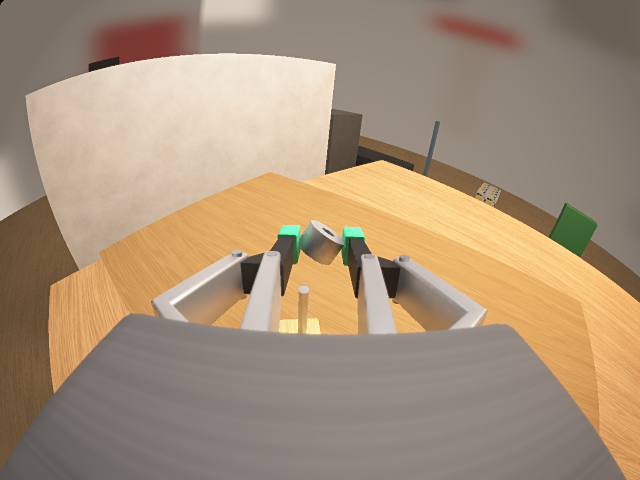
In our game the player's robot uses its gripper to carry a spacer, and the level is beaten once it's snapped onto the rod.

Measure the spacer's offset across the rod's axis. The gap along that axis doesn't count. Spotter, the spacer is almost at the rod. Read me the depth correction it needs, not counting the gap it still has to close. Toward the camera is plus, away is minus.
-1 mm

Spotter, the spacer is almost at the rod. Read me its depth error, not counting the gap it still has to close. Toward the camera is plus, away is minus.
+1 mm

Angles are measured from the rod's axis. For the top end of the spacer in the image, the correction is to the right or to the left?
left

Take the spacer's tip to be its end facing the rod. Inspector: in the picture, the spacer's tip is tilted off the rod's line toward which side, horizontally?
Left

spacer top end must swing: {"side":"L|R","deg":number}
{"side":"L","deg":29.4}

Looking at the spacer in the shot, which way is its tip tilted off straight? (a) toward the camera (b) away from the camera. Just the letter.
a

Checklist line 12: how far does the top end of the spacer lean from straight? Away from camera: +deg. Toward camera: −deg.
16.8°

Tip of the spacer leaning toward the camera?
Yes

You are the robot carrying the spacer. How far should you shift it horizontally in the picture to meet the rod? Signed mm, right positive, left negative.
-5 mm

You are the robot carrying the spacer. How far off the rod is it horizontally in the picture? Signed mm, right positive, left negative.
+5 mm

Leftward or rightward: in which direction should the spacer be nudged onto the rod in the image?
Leftward
